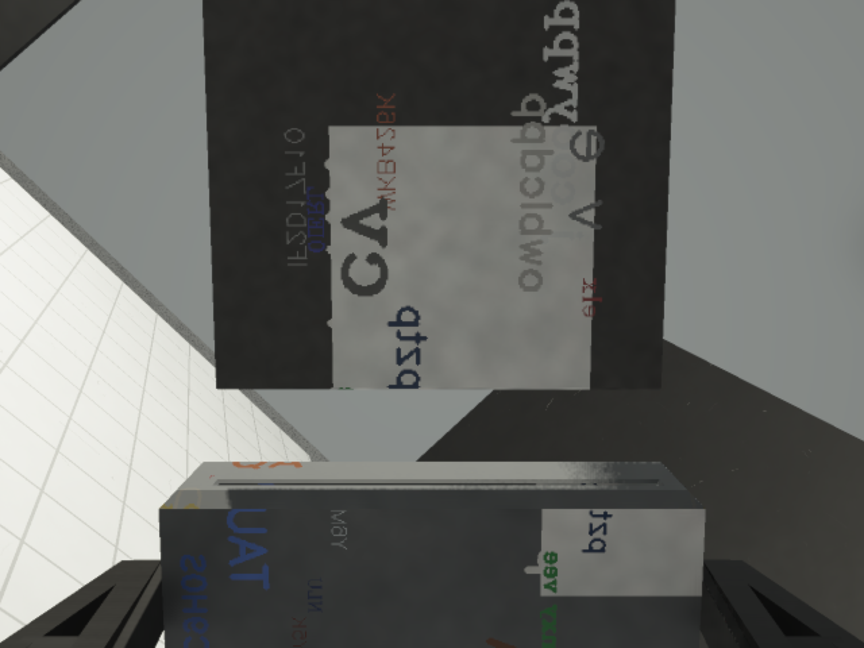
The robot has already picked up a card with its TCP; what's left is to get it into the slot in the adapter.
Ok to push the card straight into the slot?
Yes. It's lined up and straight, so slide it straight in.
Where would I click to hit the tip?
(438, 389)
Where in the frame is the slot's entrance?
(438, 482)
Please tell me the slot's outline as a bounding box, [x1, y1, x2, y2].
[223, 480, 653, 484]
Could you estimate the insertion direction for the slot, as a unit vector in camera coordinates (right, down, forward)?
[0.00, 0.99, 0.13]
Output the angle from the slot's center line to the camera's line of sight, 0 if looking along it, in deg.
71.3
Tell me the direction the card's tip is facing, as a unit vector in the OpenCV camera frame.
[0.00, 0.99, 0.13]
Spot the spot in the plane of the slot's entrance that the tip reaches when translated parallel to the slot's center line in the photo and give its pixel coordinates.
(438, 482)
